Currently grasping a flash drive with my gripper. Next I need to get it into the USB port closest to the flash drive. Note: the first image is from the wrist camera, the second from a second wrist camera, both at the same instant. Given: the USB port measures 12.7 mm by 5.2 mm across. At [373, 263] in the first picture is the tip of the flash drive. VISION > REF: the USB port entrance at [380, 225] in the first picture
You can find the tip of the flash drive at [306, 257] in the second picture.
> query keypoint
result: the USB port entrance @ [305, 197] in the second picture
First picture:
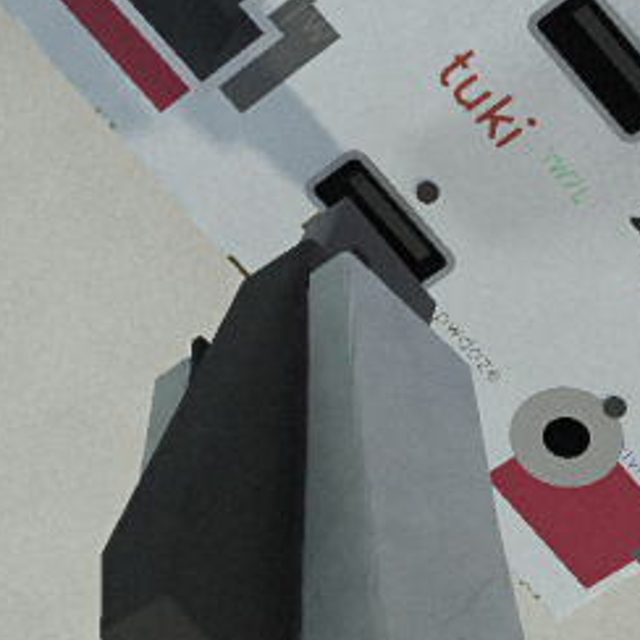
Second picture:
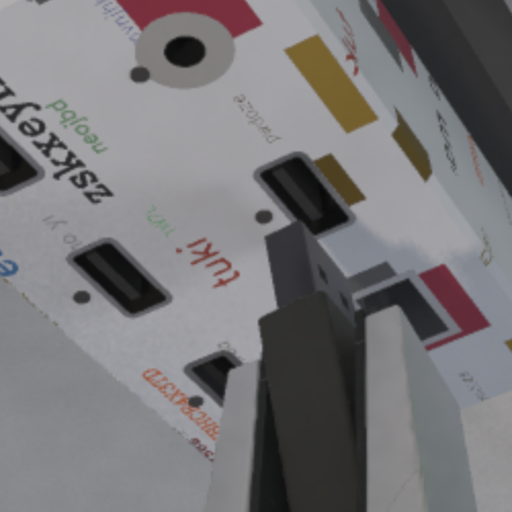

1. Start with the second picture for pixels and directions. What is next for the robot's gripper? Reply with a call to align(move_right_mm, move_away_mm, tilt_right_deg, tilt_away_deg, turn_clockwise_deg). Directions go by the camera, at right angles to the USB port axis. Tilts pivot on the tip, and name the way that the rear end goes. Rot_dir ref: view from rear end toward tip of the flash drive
align(0.7, -0.5, -3, 1, -2)

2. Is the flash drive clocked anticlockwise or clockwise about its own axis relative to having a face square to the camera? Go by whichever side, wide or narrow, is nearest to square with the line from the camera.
anticlockwise
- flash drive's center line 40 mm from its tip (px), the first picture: [255, 556]
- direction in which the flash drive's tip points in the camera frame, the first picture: [0.22, -0.37, 0.90]
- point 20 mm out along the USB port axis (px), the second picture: [323, 337]
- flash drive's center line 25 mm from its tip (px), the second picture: [346, 446]
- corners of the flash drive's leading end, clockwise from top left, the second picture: [262, 235], [300, 217], [348, 279], [313, 295]
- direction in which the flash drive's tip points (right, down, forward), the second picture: [-0.17, -0.68, 0.72]
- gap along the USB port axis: 0.9 cm
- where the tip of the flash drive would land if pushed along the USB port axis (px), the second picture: [299, 200]
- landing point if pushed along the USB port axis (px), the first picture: [386, 219]
